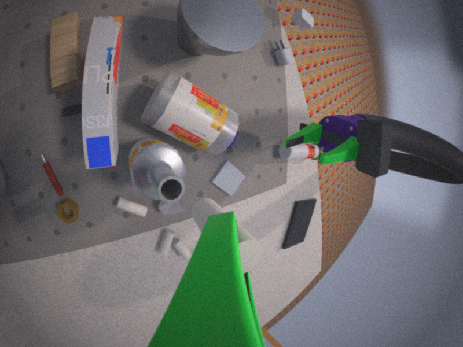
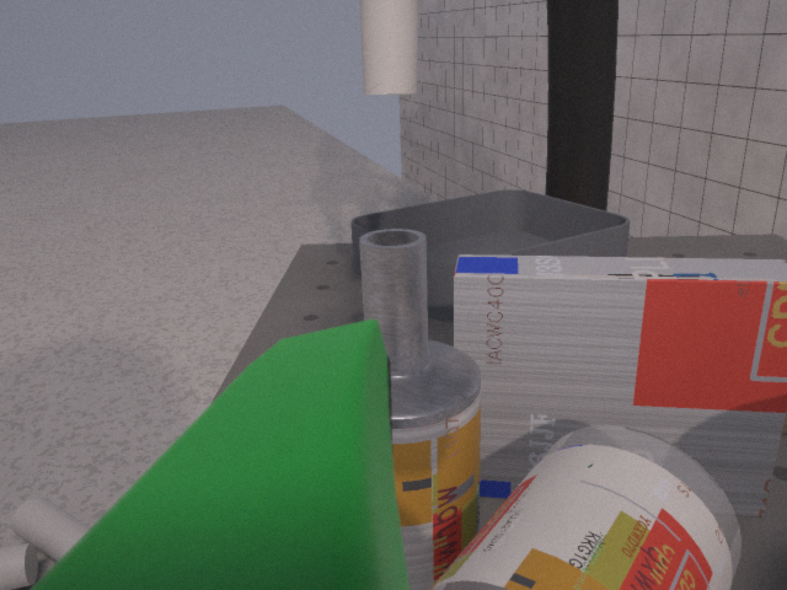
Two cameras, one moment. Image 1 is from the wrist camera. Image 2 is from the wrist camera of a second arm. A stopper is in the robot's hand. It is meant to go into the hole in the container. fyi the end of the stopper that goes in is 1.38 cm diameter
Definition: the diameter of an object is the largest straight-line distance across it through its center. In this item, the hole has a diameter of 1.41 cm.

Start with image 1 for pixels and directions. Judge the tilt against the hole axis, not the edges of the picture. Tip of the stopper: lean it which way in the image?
Left
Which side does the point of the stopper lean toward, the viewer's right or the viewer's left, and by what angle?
The viewer's right, 5.5°
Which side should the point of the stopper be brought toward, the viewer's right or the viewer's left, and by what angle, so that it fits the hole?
The viewer's left, 5.5°
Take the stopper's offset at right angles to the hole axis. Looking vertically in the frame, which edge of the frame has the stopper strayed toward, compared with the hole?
The top edge
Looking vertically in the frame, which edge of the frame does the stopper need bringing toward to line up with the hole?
The bottom edge
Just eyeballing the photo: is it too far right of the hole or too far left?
It's too far right.
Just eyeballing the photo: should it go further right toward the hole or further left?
It should go further left.
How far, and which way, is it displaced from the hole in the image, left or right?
6.3 mm right
